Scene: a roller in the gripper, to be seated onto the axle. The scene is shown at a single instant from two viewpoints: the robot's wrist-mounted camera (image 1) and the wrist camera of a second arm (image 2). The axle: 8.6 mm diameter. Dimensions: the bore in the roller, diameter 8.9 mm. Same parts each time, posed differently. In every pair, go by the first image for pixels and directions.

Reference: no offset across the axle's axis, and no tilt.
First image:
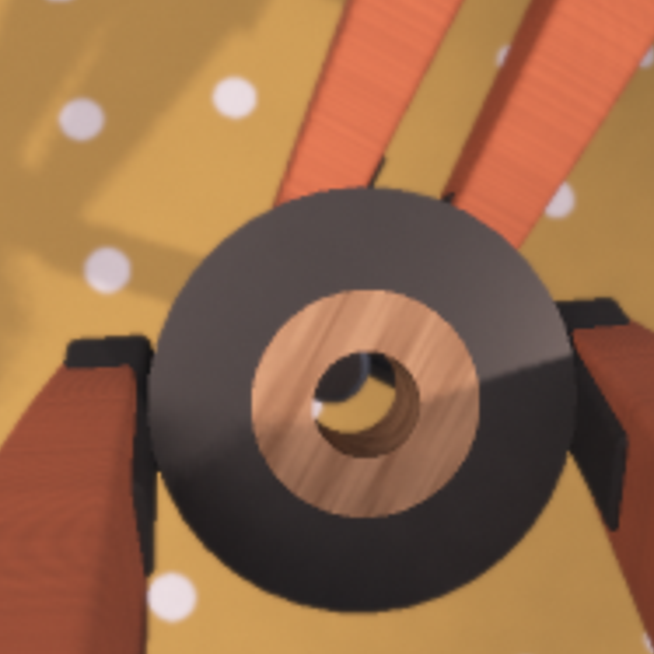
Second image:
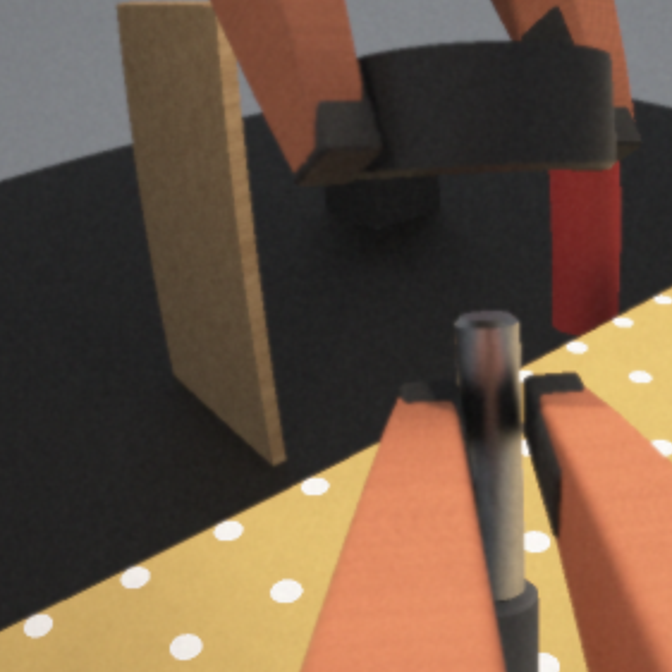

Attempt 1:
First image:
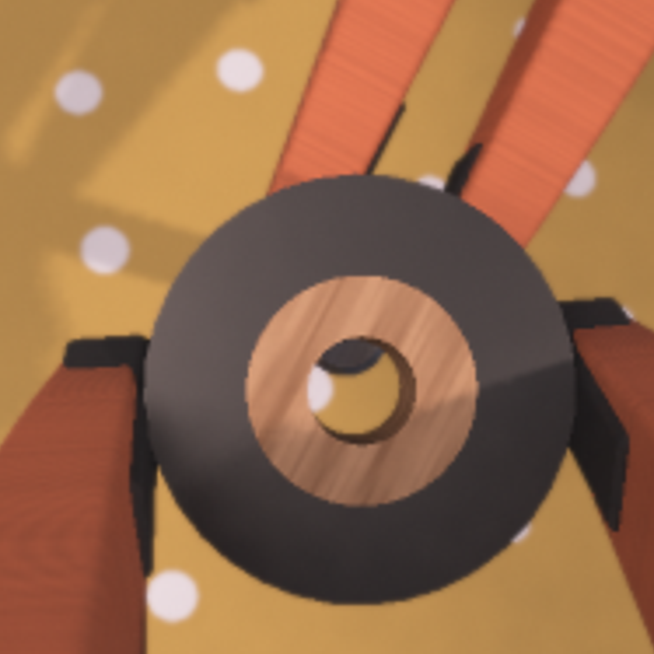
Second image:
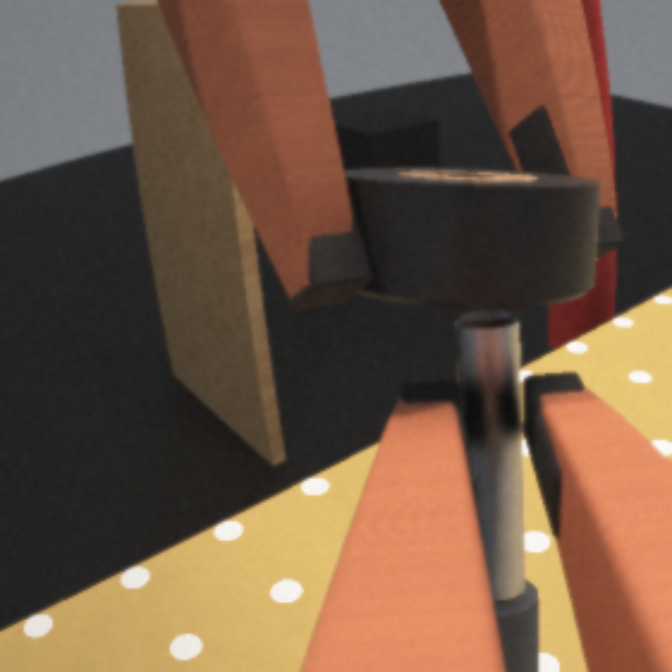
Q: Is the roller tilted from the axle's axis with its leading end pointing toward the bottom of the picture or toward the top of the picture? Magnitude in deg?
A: Down, 5°

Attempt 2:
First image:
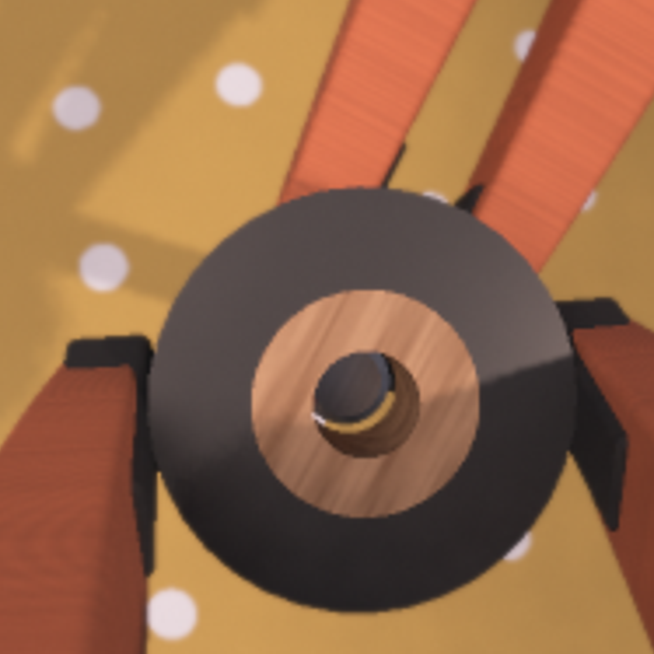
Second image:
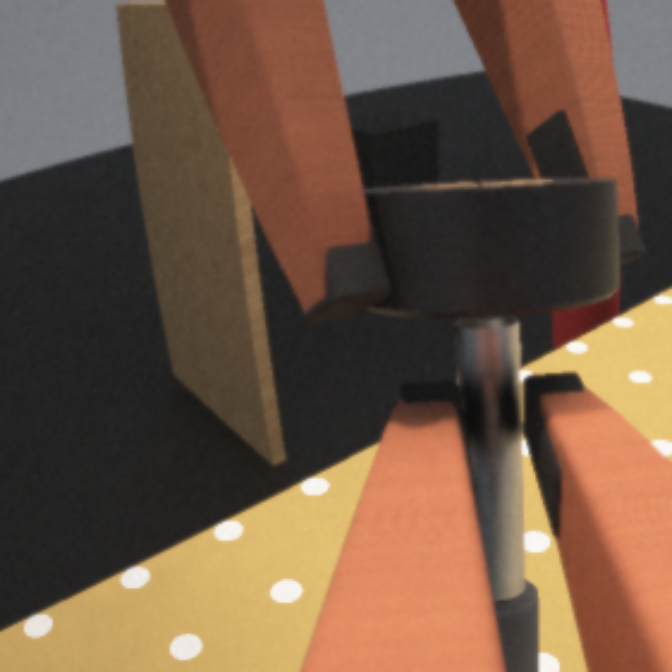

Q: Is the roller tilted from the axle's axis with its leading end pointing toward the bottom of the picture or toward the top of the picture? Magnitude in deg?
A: 0°

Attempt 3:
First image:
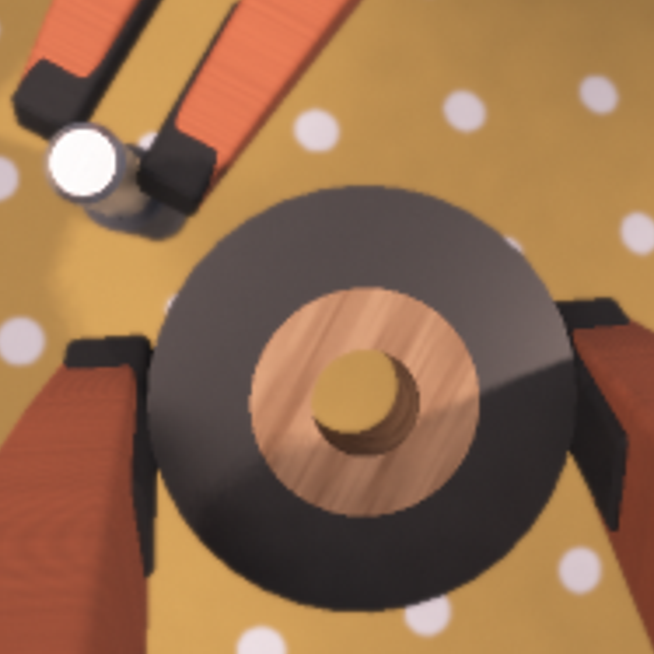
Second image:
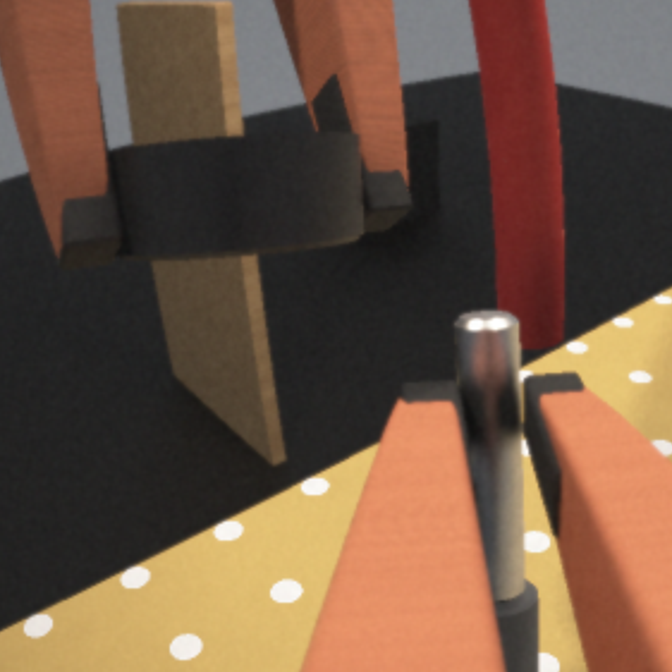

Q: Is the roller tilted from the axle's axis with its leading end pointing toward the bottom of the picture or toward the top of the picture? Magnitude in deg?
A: Down, 1°

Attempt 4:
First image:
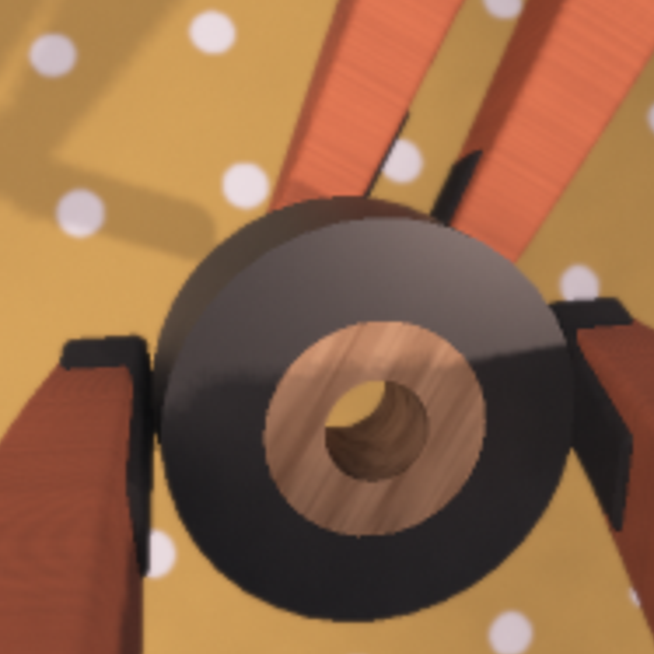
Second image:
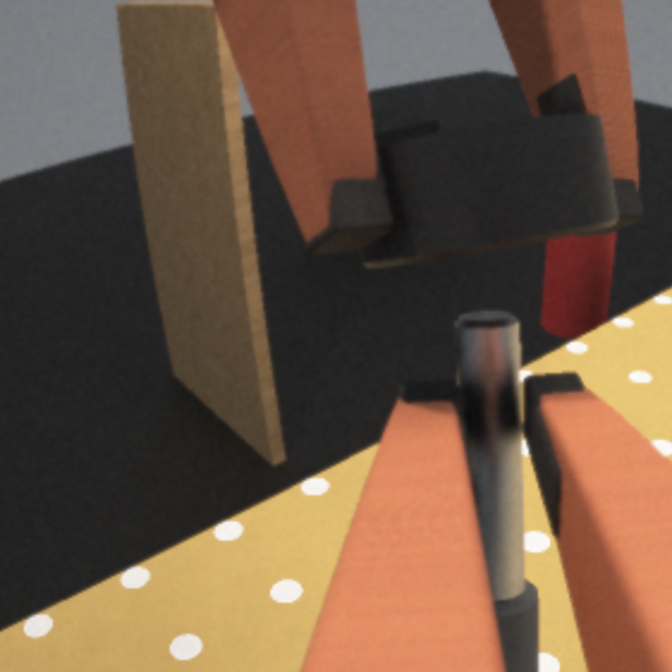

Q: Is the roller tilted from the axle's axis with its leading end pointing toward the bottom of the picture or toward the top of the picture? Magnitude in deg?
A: Up, 7°
